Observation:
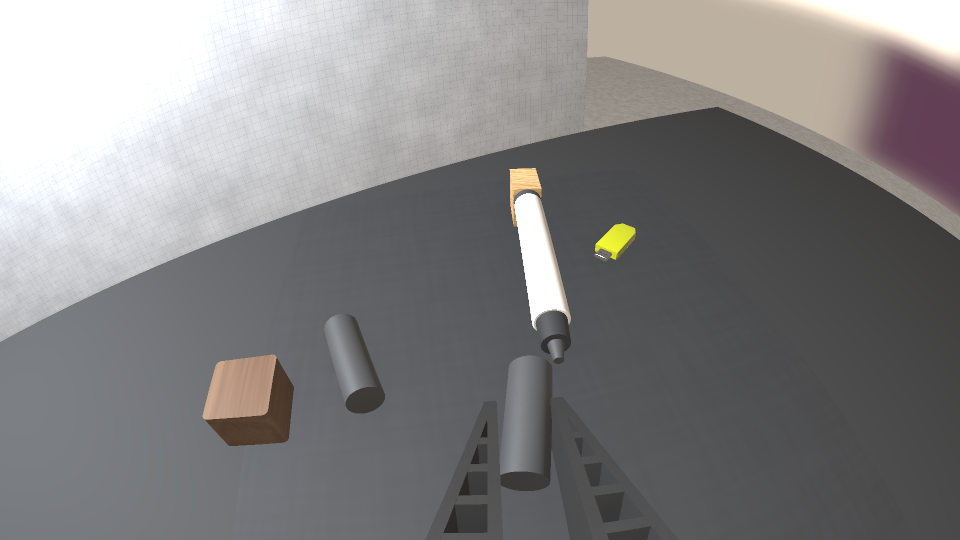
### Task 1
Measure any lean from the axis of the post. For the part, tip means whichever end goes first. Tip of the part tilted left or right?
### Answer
Right
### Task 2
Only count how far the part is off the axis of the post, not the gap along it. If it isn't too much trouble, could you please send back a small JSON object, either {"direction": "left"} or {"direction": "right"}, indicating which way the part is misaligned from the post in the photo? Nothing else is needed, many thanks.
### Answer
{"direction": "left"}
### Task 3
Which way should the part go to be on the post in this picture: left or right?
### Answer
right
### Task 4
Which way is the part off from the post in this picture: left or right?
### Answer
left
